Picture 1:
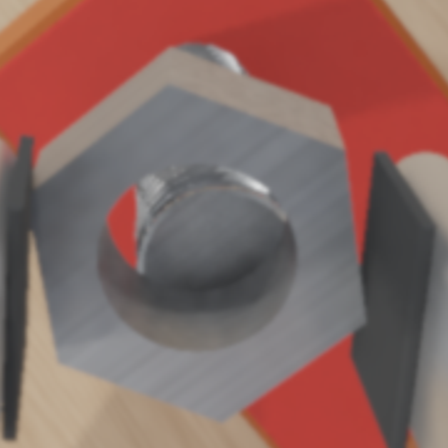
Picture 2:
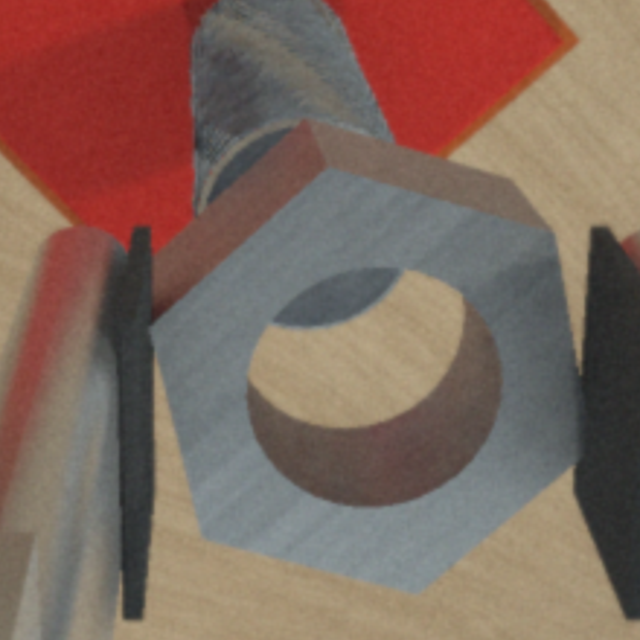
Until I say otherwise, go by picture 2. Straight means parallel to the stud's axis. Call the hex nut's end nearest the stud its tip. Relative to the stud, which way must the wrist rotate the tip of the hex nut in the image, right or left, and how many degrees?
Right, 2 degrees

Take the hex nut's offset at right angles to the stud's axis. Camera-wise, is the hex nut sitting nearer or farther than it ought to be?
farther

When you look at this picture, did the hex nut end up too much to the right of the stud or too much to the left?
right

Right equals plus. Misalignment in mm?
2 mm

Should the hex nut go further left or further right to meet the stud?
left
